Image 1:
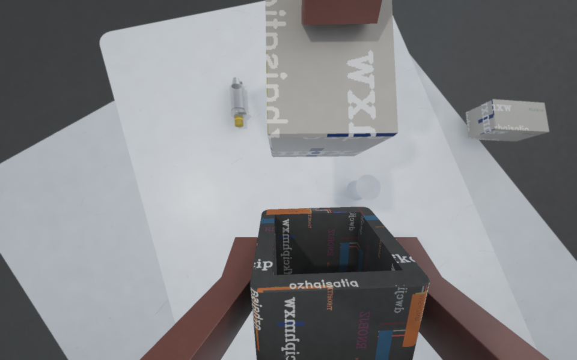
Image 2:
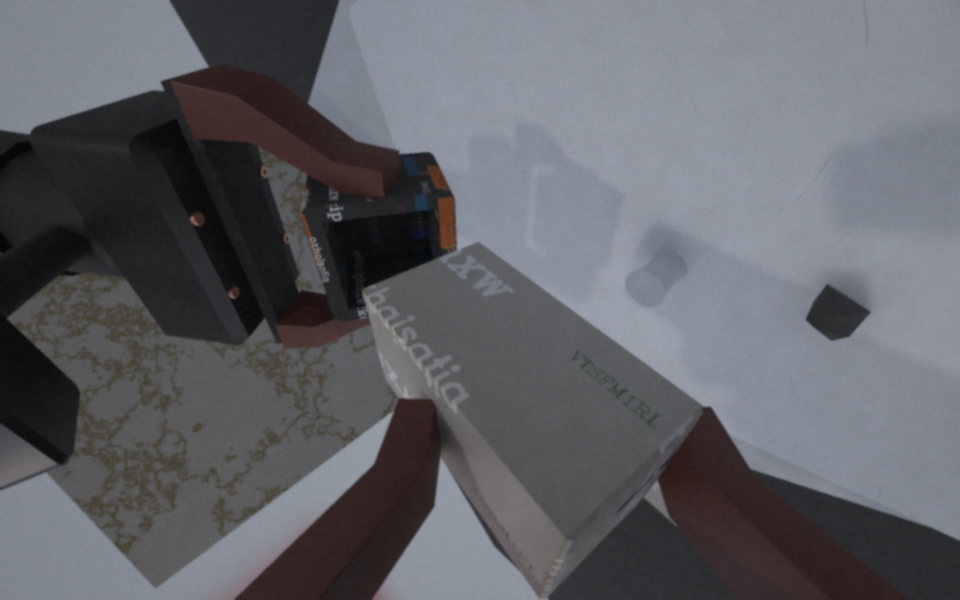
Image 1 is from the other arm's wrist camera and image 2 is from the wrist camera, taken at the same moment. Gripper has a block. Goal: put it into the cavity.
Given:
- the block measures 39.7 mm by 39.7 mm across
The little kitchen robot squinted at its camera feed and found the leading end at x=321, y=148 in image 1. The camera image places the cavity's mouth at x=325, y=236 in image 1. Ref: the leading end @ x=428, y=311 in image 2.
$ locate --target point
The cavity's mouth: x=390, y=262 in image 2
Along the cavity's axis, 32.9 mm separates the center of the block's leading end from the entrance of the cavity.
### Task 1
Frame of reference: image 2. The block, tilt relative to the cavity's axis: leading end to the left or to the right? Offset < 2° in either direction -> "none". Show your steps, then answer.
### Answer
Leading end at x=428, y=311
50 mm back along its center line: x=532, y=418
If it were straight, that would be at x=464, y=448
The difference has a component of 74.7 px to the right
At about 4.04 px/mm, that's 74.7 / 4.04 = 18.5 mm
Its back end leans asin(18.5 / 50) = 22° that way, so its leading end points to the left
Final answer: Left
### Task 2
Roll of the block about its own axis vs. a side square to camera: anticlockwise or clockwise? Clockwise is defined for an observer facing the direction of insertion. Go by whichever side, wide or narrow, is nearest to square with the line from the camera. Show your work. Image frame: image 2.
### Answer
Across its leading end, its midline runs from x=376, y=336 to x=474, y=289
Square to the camera, that would run from x=386, y=351 to x=470, y=272
So it's rolled about 26° clockwise
Final answer: Clockwise
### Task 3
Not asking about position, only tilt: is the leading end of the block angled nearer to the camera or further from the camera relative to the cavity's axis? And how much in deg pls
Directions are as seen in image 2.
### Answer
2° nearer
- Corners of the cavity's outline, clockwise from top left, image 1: x=274, y=214, x=360, y=211, x=403, y=270, x=271, y=275
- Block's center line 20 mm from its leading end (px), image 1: x=320, y=98
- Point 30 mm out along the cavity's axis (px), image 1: x=328, y=162
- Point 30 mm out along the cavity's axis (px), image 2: x=399, y=312
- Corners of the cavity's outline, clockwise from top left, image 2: x=322, y=222, x=438, y=208, x=444, y=293, x=348, y=309
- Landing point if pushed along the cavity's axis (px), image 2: x=415, y=256
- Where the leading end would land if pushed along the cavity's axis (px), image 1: x=319, y=224
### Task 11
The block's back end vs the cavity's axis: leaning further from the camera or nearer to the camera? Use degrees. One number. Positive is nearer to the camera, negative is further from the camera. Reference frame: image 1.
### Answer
-21
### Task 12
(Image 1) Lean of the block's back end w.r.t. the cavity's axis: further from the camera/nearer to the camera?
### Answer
Further
